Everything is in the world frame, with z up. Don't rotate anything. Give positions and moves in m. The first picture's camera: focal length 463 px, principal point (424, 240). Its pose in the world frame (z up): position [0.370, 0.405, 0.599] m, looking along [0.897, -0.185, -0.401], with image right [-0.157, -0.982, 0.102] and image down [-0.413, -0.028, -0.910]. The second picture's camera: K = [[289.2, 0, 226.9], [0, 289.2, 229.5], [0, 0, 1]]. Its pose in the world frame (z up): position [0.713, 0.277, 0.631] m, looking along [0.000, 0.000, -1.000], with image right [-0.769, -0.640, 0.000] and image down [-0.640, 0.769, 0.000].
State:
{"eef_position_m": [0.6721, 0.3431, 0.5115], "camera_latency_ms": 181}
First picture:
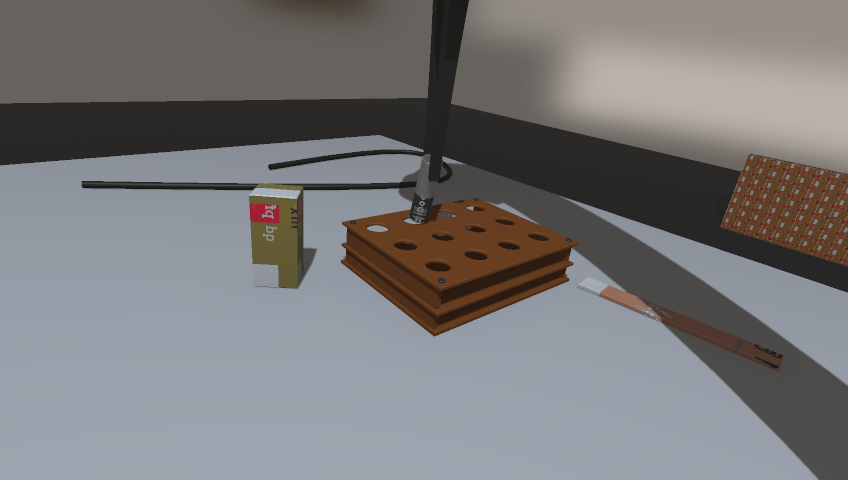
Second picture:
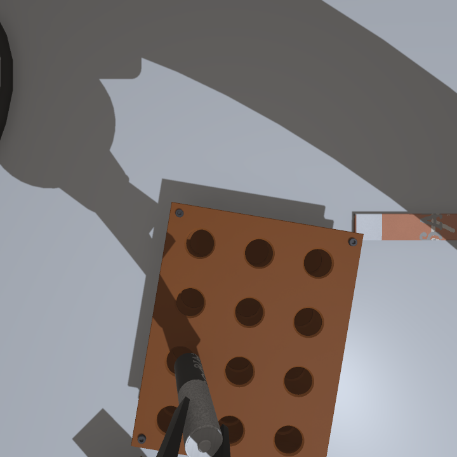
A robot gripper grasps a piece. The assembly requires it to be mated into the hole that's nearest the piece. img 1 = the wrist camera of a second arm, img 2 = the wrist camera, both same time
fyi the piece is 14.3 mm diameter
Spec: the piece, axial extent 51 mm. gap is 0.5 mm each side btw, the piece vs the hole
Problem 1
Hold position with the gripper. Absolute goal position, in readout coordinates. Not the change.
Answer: [0.6721, 0.3431, 0.5115]
